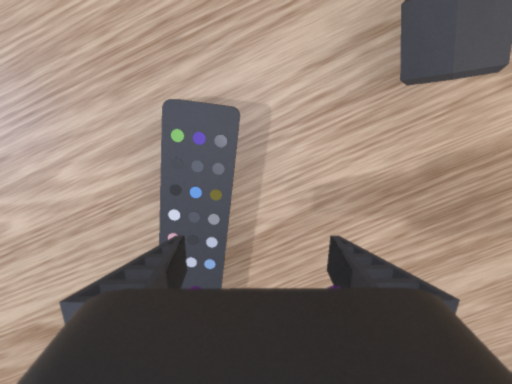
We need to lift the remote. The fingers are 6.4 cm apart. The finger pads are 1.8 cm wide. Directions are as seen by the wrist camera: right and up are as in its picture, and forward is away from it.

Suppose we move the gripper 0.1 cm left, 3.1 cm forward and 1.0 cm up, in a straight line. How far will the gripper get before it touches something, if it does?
All the way

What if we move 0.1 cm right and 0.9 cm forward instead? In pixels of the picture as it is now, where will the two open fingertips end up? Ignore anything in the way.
(193, 249) and (326, 249)

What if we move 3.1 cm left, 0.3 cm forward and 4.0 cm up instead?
(119, 165) and (259, 166)
